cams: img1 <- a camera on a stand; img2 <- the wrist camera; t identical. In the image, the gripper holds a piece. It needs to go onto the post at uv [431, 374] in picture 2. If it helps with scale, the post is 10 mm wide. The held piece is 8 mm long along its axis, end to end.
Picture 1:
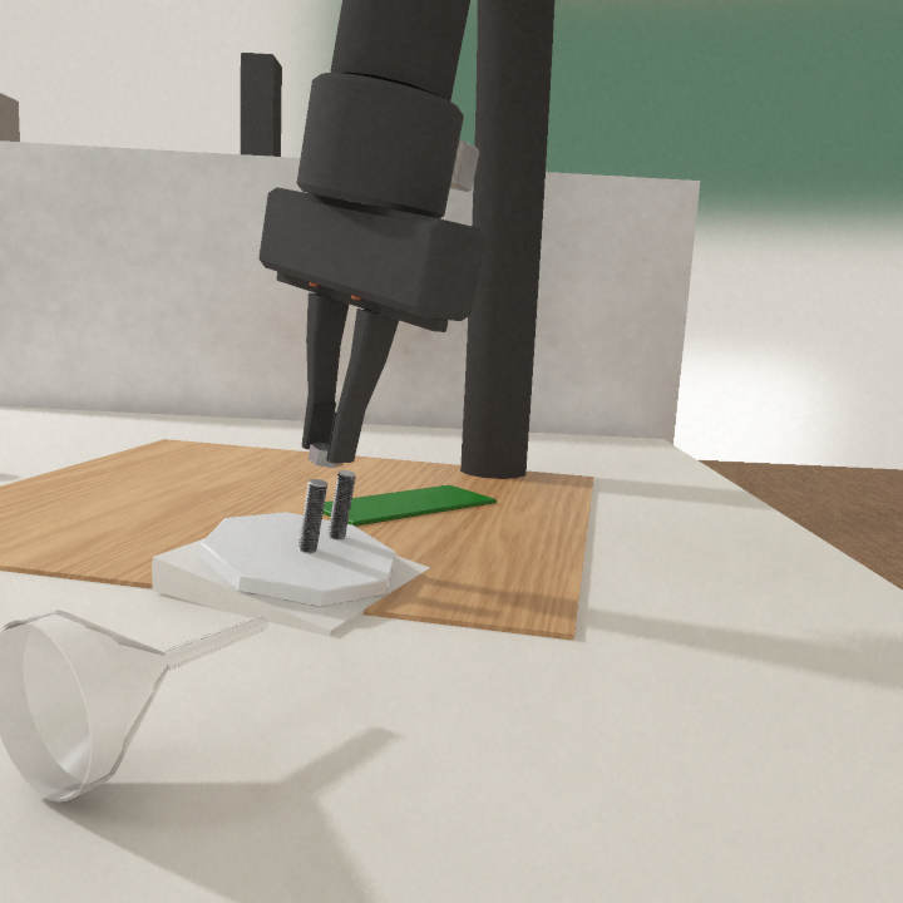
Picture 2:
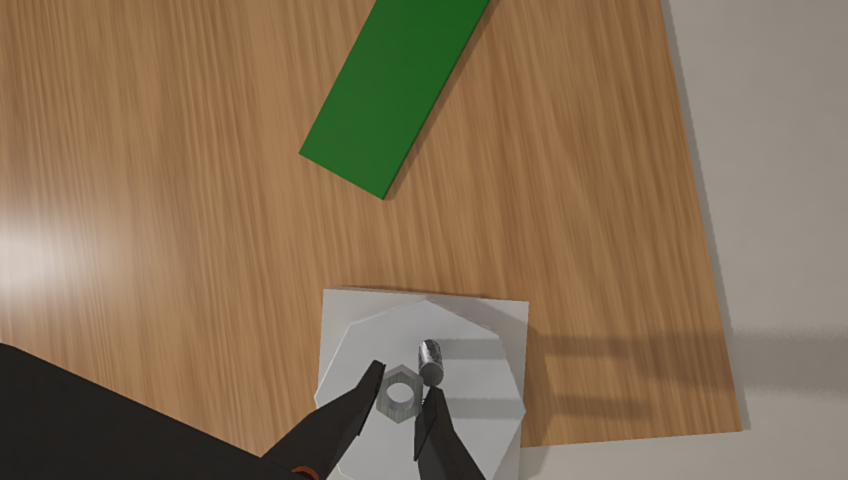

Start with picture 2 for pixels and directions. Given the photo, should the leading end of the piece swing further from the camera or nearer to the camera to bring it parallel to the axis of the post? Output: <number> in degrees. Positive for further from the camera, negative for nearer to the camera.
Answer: 0.2
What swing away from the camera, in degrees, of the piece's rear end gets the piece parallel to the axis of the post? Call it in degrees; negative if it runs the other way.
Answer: -0.2
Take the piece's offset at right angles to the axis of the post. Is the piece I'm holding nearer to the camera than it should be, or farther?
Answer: It's farther than it should be.
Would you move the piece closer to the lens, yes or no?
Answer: Yes
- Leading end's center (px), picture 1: (325, 462)
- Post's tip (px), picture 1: (347, 472)
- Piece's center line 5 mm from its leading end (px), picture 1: (327, 453)
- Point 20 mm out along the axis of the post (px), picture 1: (353, 436)
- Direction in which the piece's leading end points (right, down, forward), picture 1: [-0.20, 0.95, 0.24]
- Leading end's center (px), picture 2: (400, 388)
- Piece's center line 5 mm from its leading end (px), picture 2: (400, 393)
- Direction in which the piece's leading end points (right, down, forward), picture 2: [0.01, -0.01, 1.00]
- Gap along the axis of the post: 3.1 mm
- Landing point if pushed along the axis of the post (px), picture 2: (401, 385)
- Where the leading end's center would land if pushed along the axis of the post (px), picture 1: (324, 468)
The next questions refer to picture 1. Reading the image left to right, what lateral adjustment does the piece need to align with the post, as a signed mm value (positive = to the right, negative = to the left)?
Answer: +12.0 mm
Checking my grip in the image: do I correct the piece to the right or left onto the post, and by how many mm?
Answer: Right, 12.0 mm
